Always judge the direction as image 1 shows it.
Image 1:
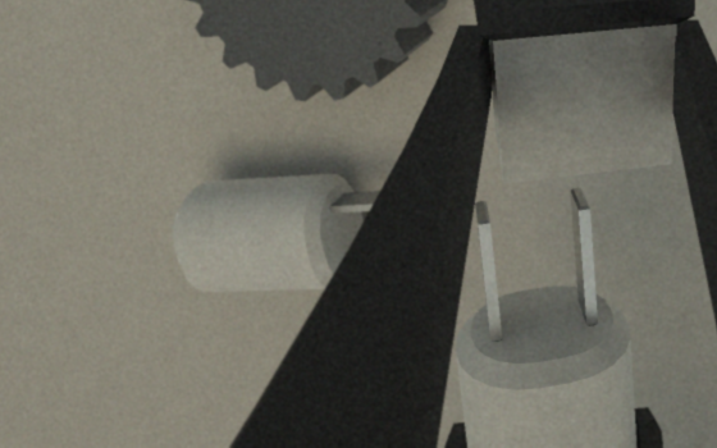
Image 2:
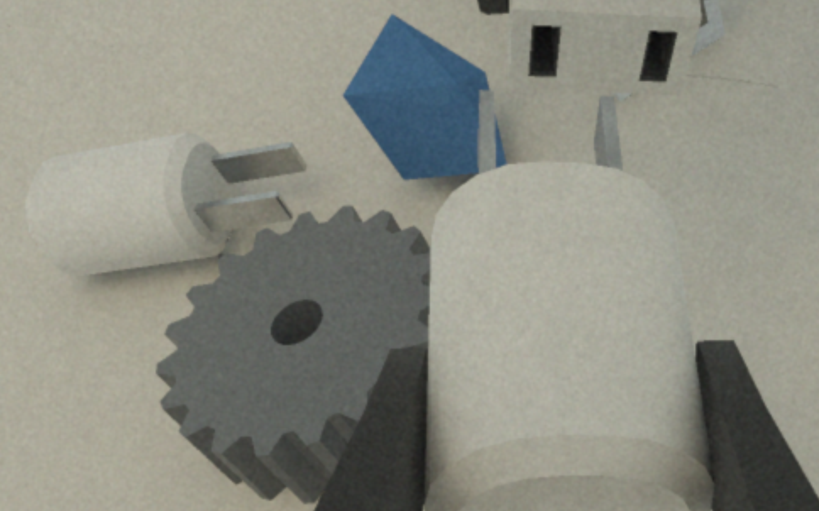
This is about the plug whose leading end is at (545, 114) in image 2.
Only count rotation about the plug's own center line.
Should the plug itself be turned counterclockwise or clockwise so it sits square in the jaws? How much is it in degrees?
Clockwise, 6.1 degrees
